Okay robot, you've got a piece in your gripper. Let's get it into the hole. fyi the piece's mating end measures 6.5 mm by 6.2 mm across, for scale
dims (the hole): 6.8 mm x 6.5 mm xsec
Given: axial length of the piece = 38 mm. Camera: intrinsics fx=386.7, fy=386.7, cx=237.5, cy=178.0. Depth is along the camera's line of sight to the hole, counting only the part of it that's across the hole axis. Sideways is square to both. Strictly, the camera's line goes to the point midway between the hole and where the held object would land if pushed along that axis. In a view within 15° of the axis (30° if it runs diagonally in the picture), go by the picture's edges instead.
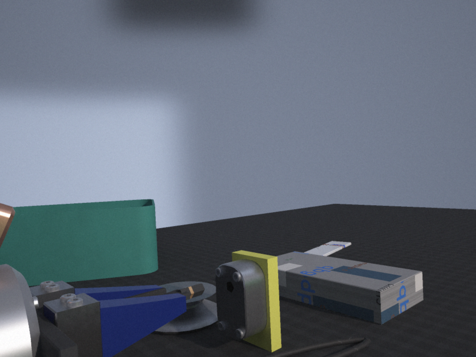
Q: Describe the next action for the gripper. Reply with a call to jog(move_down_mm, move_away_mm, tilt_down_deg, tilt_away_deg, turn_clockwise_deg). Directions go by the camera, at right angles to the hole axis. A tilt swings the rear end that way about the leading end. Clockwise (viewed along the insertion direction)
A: jog(3.7, -3.7, -1, 6, 0)
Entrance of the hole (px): [230, 286]
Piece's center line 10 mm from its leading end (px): [187, 292]
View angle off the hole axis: 52.5°

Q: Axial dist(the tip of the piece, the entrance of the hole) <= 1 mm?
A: No
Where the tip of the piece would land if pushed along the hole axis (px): [224, 281]
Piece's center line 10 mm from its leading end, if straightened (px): [186, 292]
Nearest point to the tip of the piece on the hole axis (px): [206, 293]
